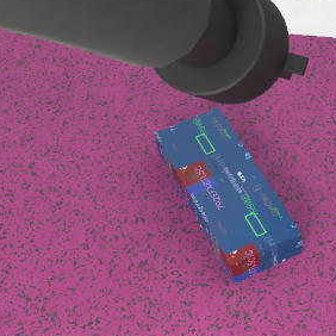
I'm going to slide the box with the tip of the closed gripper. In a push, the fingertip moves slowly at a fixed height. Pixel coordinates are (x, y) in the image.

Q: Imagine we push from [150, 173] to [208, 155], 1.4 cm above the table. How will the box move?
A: It slides, and turns clockwise by about 25° (seen from above).
